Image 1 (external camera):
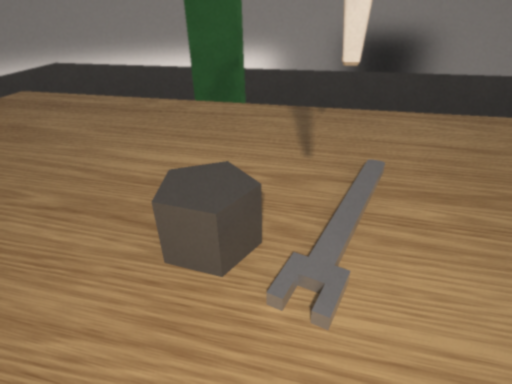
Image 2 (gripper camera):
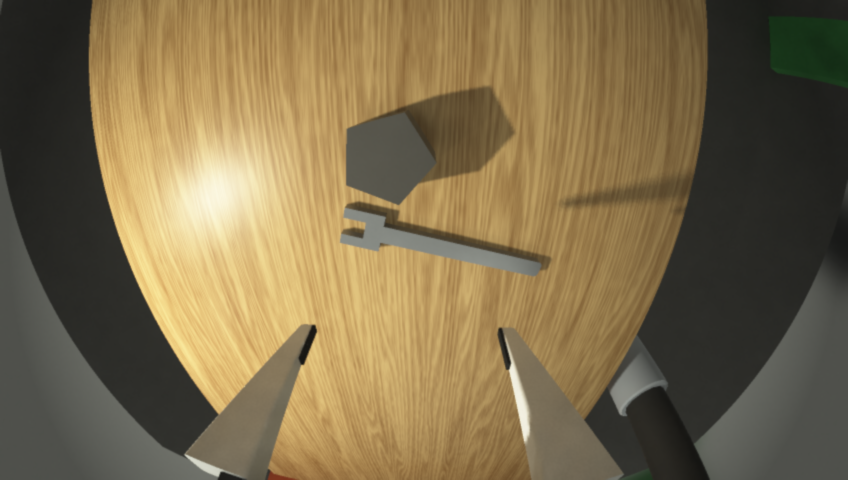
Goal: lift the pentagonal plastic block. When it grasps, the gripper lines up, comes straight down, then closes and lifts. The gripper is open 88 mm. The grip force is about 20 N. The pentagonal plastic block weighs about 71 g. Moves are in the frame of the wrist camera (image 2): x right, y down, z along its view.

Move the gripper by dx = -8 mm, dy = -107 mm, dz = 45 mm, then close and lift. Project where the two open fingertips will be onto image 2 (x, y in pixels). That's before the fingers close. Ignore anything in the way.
[329, 141] and [466, 138]

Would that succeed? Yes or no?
Yes
